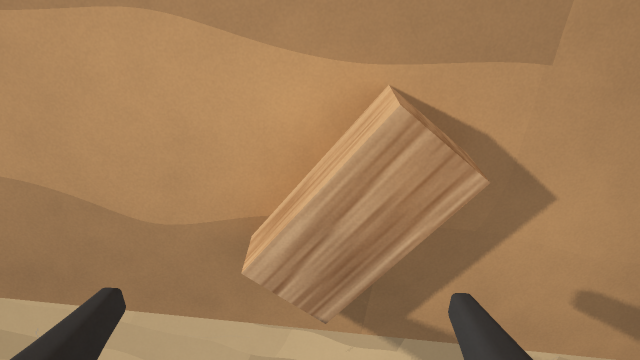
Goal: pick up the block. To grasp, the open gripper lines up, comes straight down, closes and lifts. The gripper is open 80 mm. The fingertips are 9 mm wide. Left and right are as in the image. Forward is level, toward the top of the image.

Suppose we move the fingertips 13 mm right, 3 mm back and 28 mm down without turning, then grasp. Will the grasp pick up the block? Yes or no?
Yes

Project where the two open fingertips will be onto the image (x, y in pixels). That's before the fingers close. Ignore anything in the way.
(209, 241) and (465, 245)
